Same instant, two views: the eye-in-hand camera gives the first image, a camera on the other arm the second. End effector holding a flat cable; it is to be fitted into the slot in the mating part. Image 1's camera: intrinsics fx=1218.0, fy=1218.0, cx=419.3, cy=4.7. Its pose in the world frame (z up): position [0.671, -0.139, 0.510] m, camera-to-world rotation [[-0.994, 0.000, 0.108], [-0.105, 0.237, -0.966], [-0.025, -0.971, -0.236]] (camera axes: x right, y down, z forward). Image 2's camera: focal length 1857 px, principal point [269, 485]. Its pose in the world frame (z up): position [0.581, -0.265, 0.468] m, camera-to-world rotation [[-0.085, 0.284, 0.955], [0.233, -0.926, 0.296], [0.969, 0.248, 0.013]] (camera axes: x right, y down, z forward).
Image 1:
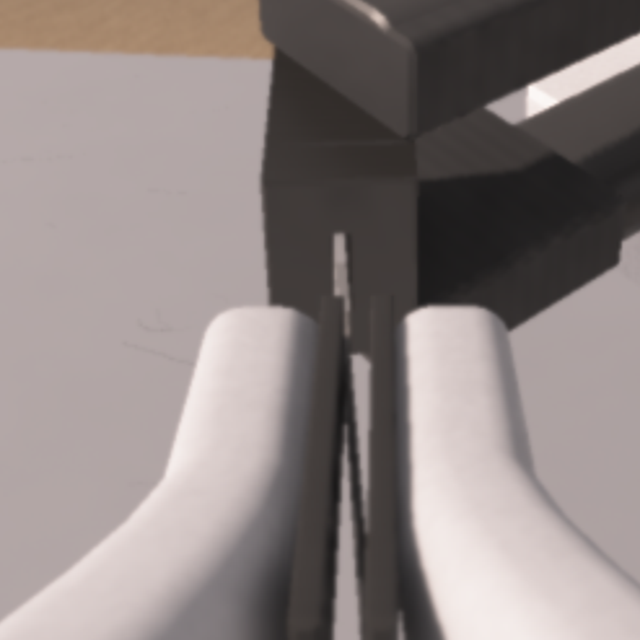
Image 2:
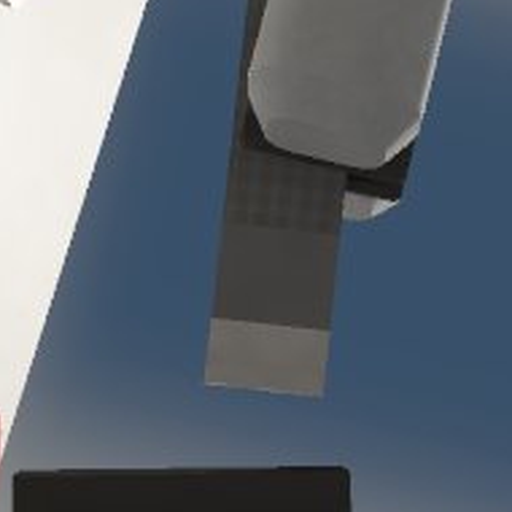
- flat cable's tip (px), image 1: [339, 274]
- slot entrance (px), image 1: [342, 273]
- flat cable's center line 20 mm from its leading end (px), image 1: [352, 452]
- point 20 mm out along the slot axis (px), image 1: [341, 464]
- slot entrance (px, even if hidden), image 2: [183, 482]
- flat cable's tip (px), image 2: [263, 389]
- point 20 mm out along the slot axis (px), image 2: [180, 164]
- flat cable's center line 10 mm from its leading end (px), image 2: [281, 230]
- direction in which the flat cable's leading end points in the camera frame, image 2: [-0.11, 0.99, -0.09]
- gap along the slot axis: 5.7 mm
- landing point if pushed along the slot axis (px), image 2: [264, 481]
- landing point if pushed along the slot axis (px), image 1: [339, 227]
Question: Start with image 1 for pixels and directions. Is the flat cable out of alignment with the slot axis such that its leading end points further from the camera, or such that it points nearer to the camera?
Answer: further
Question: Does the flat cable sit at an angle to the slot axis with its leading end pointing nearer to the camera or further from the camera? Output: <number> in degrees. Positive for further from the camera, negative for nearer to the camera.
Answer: +7
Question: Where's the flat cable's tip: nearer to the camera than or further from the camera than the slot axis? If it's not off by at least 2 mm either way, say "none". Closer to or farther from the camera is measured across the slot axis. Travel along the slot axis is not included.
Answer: nearer
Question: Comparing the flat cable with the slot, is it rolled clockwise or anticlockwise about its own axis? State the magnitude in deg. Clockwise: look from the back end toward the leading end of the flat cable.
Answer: 0°
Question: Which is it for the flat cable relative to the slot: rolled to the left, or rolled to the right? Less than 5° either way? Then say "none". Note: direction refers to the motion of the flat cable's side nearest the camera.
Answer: none
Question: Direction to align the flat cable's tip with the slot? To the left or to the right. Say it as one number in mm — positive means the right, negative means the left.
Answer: +0.2
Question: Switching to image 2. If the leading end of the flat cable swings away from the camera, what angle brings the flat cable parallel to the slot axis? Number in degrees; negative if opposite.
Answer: -3
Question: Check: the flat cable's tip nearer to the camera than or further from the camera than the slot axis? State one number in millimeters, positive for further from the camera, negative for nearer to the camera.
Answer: +0.1
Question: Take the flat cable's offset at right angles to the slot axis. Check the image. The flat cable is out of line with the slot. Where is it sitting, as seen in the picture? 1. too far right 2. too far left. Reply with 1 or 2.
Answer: 1
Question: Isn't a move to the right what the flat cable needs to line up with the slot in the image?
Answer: No
